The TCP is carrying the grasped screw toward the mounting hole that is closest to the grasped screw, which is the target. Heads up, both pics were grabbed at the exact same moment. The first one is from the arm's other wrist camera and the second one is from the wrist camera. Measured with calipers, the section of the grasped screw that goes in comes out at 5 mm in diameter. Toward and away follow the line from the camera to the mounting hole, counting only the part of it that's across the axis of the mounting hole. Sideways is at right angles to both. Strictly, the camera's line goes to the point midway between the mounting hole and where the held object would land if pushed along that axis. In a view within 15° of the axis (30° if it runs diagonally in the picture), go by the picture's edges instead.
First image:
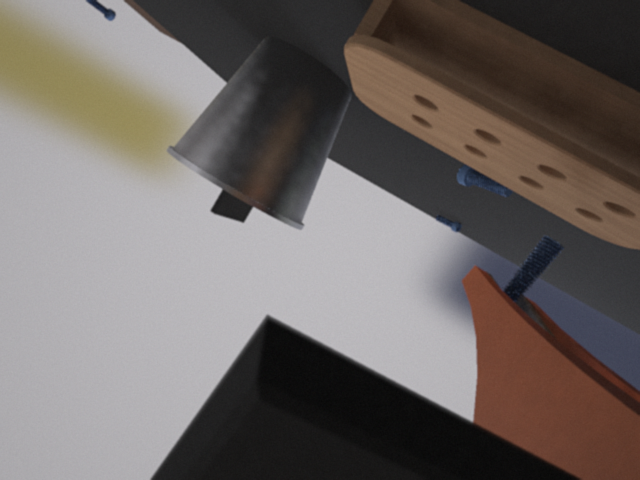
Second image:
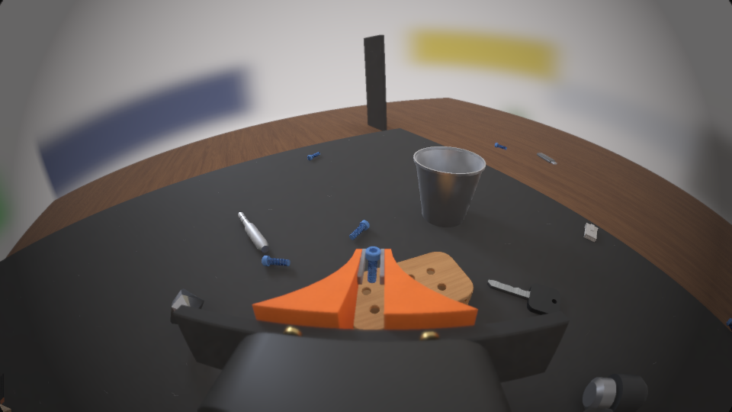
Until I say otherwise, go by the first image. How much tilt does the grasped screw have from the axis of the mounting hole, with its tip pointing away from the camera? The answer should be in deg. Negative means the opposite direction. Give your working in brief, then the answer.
If it were straight, the grasped screw would be seen about 80° from end-on
It's seen about 82° from end-on
Its rear end leans 82 - 80 = 2° away from the camera, so its tip points toward the camera
So: -2
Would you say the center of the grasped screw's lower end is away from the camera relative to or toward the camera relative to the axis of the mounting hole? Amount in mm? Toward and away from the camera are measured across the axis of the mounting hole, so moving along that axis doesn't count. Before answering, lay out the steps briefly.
The first image: tip at (554, 241), mounting hole at (588, 215)
The second image: tip at (371, 280), mounting hole at (366, 291)
Let g be the gap along the axis, d the offset away from the first image's camera, and s the offset to the right in the first image
s ≈ -2.9 mm
In the first image it looks 8.0 mm out along the axis: 0.97 g + 0.24 d = 8.0
In the second image it looks 3.3 mm across the axis (right is positive): -0.51 d - 0.86 s = 3.3
Solving: g = 8.6 mm, d = -1.6 mm
So: toward, 1.6 mm
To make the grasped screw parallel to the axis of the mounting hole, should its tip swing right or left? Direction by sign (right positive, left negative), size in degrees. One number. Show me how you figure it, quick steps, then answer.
Tip at (554, 241)
10 mm back along its center line: (524, 278)
If it were straight, that would be at (529, 280)
The difference has a component of 5.2 px left
At about 4.99 px/mm, that's 5.2 / 4.99 = 1.0 mm
Its rear end leans asin(1.0 / 10) = 6° that way, so its tip points right
So: -6
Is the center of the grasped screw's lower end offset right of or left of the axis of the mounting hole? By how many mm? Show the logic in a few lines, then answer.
Tip at (554, 241), mounting hole at (588, 215)
Gap along the axis ≈ 8.6 mm
Pushed straight in, it lands at (576, 207)
Its miss has a component of 15.0 px left
Scale that way ≈ 5.13 px/mm
Offset = 15.0 / 5.13 = 2.9 mm
So: left, 2.9 mm
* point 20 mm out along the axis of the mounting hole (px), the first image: (538, 294)
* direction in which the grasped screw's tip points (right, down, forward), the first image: [0.58, -0.80, -0.14]
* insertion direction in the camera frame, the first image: [0.52, -0.85, -0.07]
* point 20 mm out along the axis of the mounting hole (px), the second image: (364, 266)
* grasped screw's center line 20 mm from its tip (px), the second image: (373, 251)
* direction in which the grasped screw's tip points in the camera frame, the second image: [-0.02, 0.89, 0.45]
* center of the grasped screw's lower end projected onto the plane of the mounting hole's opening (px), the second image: (372, 290)
